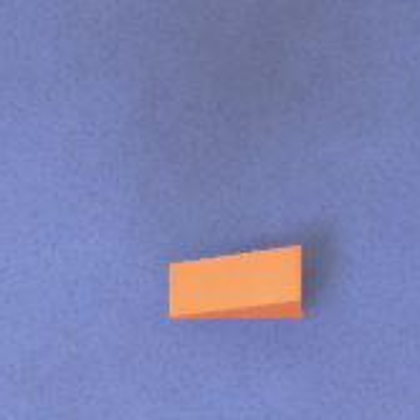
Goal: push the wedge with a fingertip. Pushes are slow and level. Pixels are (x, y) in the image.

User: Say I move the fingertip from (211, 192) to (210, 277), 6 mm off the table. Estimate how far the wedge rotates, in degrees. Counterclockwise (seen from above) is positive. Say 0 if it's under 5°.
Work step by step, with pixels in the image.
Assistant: In the image, it goes mostly down.
The center of mass is at (252, 285).
The push's line passes left of the center of mass.
Pushing down, left of the center of mass, turns it counterclockwise.
Answer: 34
